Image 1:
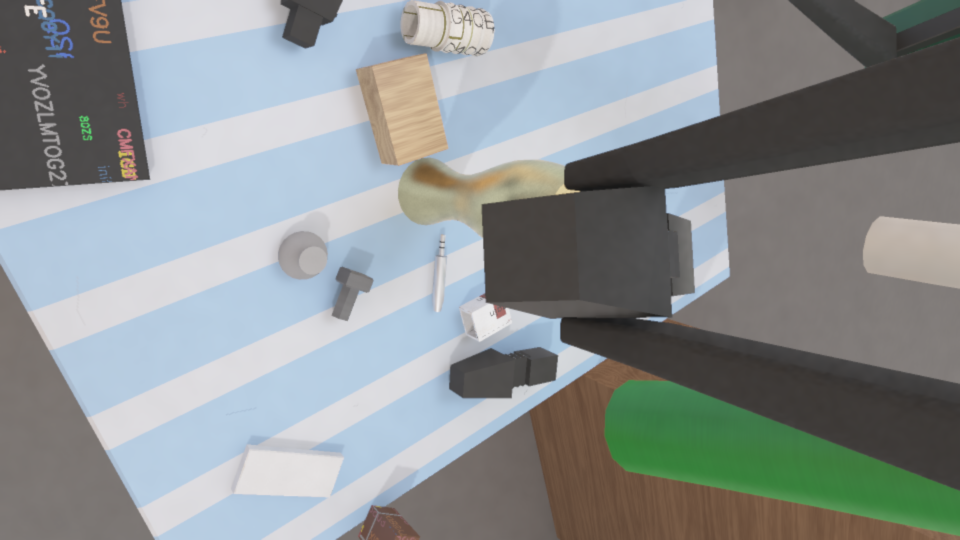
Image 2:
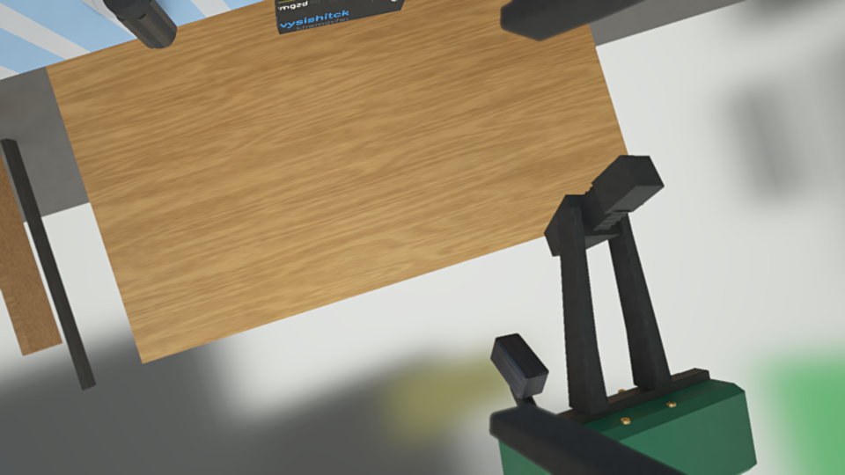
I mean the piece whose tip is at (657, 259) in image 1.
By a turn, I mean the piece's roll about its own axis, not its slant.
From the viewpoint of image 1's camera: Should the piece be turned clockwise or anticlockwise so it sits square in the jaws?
clockwise
